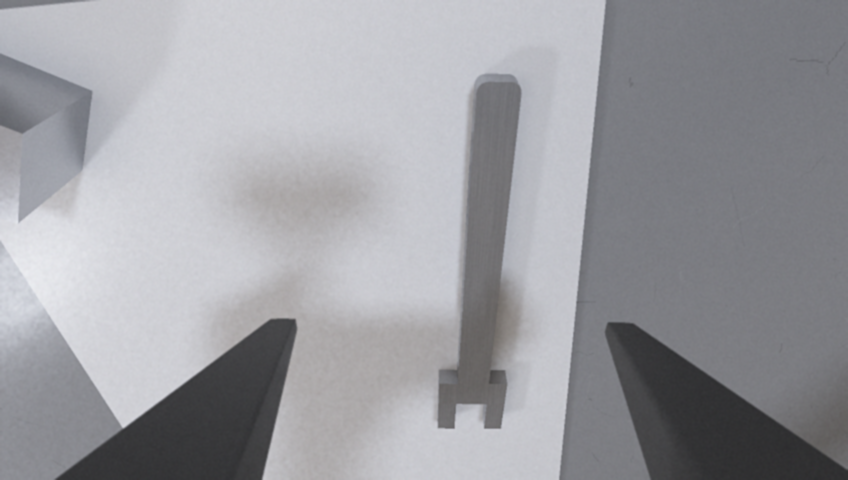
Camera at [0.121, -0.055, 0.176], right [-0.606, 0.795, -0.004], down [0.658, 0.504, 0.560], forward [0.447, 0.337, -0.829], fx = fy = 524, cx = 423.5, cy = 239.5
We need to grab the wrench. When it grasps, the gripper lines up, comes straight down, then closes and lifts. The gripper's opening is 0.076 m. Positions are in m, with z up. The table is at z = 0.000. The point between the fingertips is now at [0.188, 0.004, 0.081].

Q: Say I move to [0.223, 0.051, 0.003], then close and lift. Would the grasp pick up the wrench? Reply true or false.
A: true
